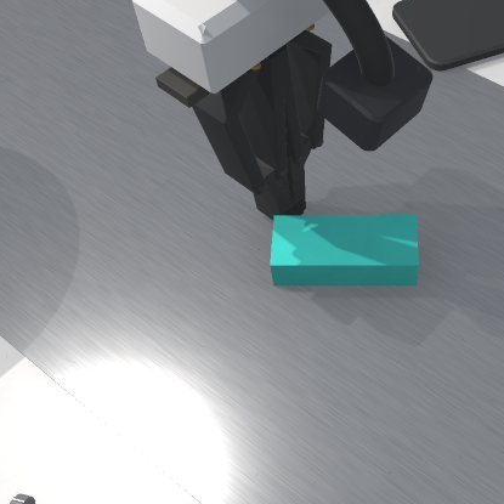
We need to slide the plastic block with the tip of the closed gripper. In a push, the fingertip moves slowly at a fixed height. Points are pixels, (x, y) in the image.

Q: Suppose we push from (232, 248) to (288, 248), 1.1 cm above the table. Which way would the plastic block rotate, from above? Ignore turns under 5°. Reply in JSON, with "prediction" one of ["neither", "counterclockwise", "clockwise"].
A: {"prediction": "neither"}

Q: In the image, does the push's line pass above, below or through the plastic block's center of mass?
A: Through it

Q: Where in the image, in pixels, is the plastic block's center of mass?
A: (345, 250)

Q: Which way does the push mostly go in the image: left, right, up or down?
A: right
